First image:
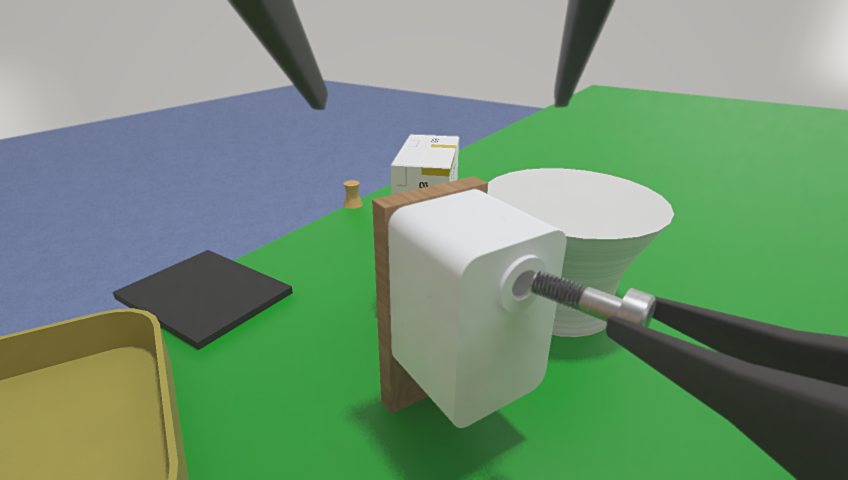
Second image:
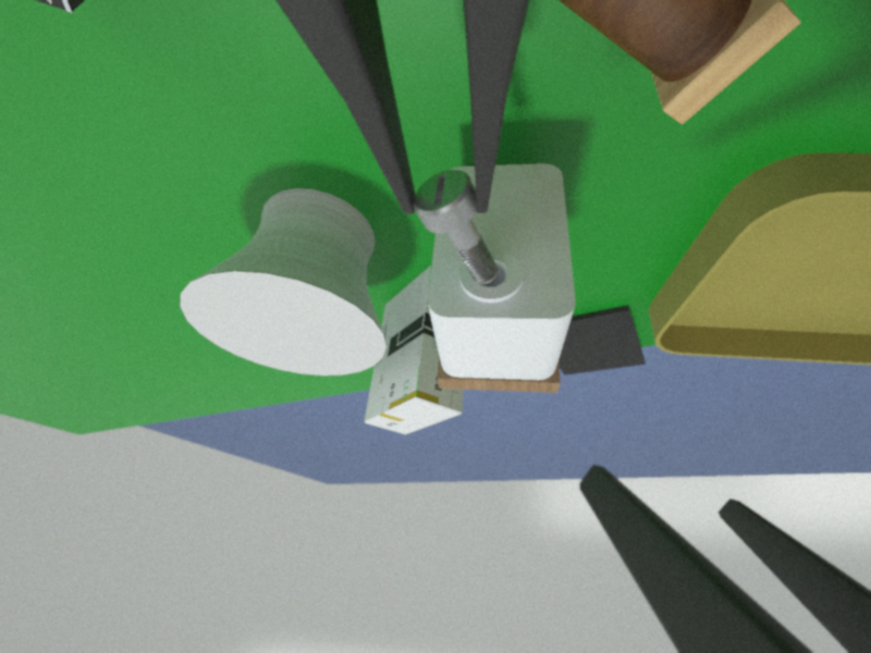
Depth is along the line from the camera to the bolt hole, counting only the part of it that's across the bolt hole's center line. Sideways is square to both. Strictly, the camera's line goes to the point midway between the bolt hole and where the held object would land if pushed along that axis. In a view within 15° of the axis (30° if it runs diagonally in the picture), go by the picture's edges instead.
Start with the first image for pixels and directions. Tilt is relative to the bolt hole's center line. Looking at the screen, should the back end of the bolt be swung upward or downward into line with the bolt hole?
downward

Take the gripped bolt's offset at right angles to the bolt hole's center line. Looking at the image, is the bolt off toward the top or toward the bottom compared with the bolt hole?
It's off toward the top of the image.

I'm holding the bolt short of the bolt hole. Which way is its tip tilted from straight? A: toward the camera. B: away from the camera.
A

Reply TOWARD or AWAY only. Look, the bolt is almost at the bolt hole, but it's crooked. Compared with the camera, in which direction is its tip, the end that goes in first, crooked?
TOWARD
